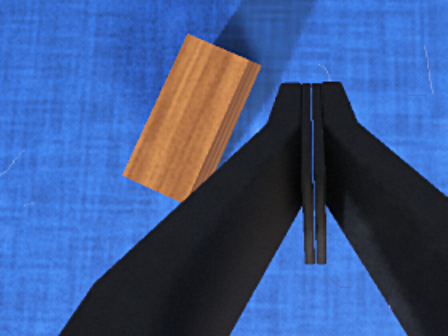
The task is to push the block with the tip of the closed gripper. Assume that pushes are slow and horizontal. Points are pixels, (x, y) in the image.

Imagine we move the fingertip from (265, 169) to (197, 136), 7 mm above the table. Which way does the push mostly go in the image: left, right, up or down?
left

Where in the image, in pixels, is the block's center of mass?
(200, 113)

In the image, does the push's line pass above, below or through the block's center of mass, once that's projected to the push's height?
Below it

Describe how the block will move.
It slides, and turns clockwise by about 40° (seen from above).
